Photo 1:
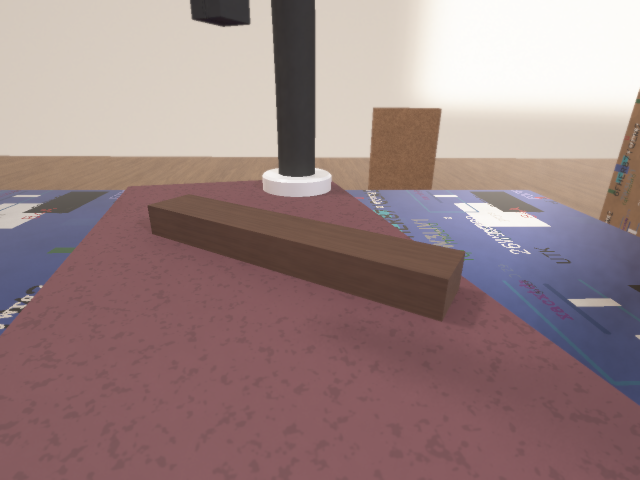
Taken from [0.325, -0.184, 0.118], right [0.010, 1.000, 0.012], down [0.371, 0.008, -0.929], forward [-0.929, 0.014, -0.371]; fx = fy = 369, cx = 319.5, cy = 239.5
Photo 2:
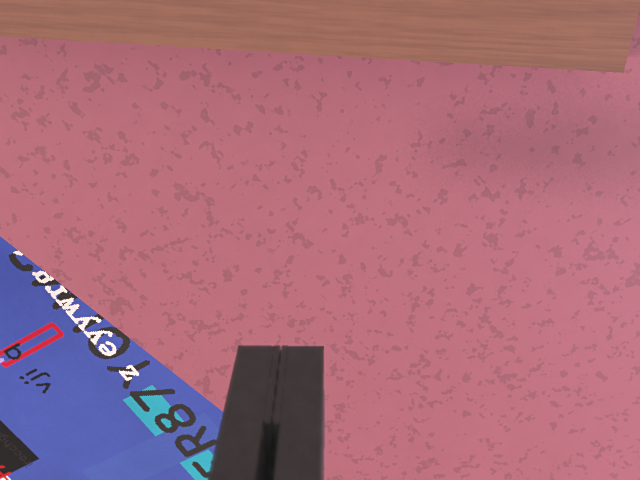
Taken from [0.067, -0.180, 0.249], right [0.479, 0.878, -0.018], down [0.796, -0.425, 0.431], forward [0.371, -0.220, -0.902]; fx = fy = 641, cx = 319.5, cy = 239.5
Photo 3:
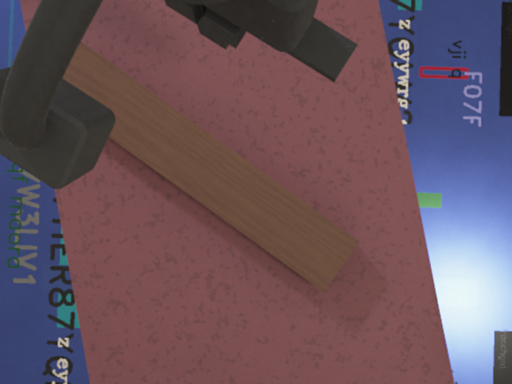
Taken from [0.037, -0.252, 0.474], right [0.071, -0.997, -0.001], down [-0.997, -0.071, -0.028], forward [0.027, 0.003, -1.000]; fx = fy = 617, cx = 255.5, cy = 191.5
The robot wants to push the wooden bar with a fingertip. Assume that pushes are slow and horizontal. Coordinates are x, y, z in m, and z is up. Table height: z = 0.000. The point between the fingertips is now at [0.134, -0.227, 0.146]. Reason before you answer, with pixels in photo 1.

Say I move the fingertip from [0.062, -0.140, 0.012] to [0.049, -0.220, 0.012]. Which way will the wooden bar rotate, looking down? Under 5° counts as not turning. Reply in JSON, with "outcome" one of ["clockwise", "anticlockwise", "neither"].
Center of mass: [282, 241]
Path: [372, 241] to [269, 235]
Looking along the push, its line passes 0.015 m right of the center of mass.
The fingertip meets that side 68° from head-on, so it slides along it, and the force ends up near the center of mass.
Answer: {"outcome": "neither"}
